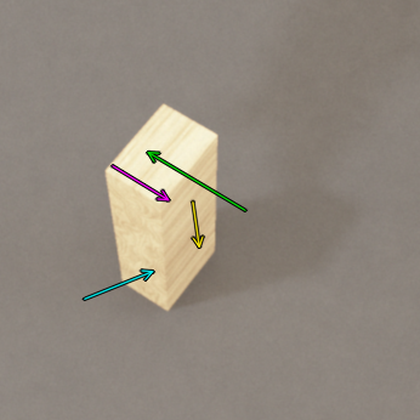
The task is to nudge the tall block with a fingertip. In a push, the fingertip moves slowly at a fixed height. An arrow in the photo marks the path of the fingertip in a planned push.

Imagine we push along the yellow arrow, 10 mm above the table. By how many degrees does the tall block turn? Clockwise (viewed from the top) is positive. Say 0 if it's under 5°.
22
